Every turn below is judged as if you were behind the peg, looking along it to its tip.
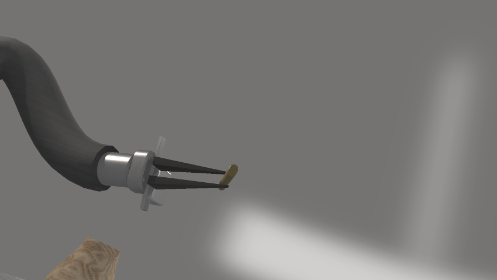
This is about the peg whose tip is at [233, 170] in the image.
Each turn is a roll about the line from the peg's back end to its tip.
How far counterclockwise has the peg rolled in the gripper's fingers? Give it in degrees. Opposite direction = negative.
+18.3
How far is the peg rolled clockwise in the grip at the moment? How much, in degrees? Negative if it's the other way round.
-18.3
